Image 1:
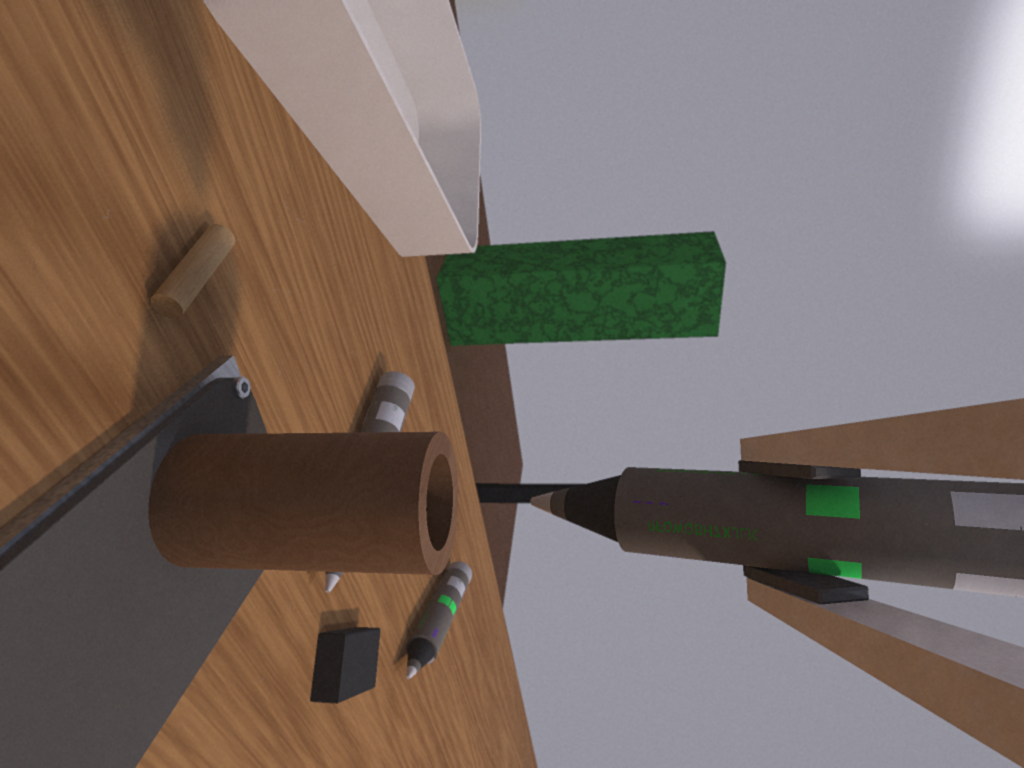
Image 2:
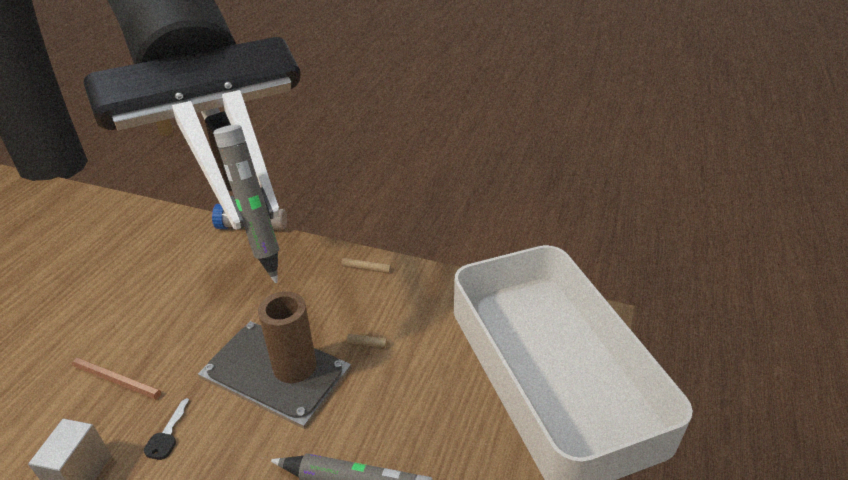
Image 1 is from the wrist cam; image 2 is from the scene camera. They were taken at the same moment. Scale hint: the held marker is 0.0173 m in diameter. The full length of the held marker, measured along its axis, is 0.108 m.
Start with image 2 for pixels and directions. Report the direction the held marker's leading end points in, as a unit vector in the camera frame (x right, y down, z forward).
[0.19, 0.91, 0.37]
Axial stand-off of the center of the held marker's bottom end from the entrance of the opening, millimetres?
22.2 mm
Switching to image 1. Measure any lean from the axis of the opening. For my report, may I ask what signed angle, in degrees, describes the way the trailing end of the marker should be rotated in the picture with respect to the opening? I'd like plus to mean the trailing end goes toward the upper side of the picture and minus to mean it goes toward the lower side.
+3°
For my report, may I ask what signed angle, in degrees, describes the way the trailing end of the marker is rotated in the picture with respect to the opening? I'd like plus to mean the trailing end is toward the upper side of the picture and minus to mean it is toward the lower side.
-3°
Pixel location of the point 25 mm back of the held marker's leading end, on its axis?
[640, 509]
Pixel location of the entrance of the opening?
[440, 501]
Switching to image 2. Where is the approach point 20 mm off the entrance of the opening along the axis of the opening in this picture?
[277, 287]
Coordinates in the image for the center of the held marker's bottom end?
[276, 282]
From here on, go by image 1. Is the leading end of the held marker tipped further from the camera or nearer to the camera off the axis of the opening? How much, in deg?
further, 20 degrees
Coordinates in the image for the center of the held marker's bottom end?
[532, 501]
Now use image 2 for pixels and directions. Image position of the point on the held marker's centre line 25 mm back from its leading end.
[265, 249]
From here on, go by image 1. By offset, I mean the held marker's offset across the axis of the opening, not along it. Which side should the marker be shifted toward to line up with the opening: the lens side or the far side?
the far side
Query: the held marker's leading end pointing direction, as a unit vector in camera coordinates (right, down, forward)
[-0.87, 0.03, 0.49]
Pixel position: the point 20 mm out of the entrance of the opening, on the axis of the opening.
[524, 502]
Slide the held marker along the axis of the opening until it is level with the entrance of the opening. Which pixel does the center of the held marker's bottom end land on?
[437, 500]
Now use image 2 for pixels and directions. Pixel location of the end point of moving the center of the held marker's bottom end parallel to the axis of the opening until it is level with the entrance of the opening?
[281, 305]
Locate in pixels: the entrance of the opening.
[281, 307]
